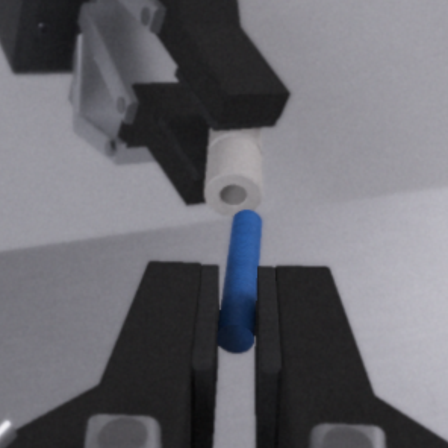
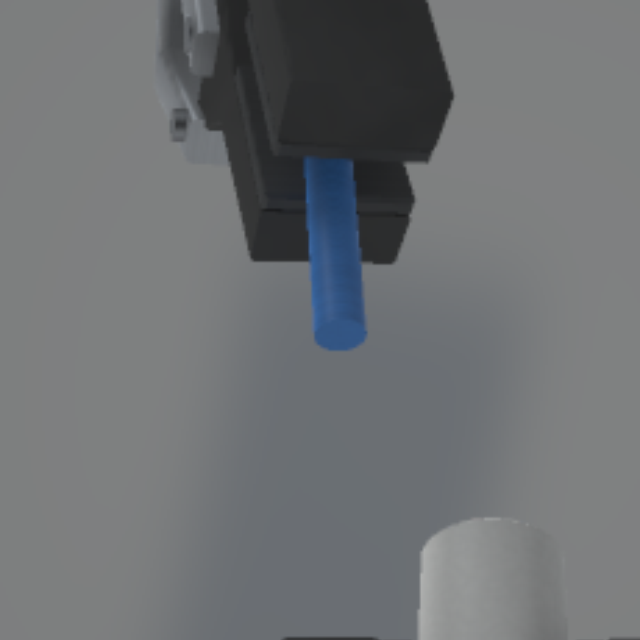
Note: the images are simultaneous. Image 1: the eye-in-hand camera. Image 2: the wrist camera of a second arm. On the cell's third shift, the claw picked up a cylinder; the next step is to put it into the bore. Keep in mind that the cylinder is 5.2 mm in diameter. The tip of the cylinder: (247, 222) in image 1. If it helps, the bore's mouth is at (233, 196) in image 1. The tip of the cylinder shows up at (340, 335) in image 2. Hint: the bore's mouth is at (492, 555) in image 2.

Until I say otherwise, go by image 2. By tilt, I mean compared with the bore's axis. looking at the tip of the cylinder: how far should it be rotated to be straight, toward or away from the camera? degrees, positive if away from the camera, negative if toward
-5°
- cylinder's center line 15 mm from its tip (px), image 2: (332, 220)
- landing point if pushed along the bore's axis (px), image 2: (320, 543)
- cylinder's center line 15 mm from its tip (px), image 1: (241, 278)
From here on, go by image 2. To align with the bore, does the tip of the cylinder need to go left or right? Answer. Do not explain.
right
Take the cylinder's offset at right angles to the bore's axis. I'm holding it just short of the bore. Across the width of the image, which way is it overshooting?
To the left.
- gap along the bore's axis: 24.0 mm
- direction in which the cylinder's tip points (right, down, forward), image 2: [0.10, 0.82, -0.56]
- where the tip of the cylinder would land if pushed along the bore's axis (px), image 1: (248, 139)
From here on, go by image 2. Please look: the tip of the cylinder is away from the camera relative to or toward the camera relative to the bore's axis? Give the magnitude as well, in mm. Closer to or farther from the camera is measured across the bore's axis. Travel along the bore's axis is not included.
0.6 mm toward
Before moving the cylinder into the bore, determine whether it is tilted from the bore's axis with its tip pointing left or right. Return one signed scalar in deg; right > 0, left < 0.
+7
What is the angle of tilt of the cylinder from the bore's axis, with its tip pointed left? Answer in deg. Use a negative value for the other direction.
-7
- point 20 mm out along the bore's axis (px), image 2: (491, 377)
